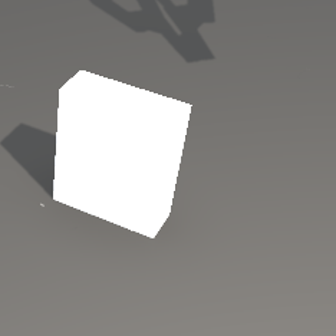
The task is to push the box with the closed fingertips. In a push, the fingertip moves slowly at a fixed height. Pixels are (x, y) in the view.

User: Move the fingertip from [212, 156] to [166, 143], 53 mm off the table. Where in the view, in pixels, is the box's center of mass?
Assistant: [117, 155]

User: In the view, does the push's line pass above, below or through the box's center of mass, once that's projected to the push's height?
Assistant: Through it

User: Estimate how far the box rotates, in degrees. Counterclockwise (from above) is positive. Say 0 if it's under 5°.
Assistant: 0
